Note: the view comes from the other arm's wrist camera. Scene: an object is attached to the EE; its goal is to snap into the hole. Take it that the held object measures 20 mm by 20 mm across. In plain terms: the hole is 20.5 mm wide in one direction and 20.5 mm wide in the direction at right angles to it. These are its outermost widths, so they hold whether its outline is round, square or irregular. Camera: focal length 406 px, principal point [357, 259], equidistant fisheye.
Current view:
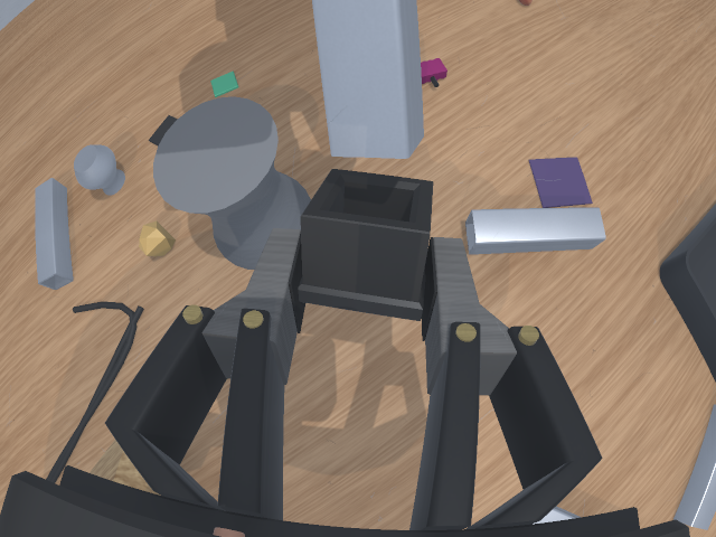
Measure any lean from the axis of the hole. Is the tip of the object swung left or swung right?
It's swung right.

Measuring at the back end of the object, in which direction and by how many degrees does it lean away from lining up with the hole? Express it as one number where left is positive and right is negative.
+8.2°

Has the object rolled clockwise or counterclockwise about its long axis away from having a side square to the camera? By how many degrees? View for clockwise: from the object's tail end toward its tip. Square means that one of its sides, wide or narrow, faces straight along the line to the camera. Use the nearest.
clockwise, 17.9 degrees

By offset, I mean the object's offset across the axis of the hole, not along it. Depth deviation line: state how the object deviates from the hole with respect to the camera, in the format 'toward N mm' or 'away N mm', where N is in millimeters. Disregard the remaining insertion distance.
away 2.7 mm

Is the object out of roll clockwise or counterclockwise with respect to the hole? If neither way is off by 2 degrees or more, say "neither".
clockwise

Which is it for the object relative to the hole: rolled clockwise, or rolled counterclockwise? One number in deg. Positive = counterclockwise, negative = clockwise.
-8.7
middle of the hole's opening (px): [374, 195]
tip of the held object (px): [379, 144]
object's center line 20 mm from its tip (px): [373, 68]
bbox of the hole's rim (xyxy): [327, 176, 414, 218]
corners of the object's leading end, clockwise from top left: [329, 156], [356, 133], [424, 135], [408, 159]
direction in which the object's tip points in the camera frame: [0.09, 0.83, 0.55]
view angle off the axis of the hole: 64.4 degrees
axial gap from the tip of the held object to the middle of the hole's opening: 13.5 mm
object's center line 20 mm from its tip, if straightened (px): [385, 68]
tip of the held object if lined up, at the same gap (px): [377, 147]
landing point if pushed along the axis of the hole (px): [376, 191]
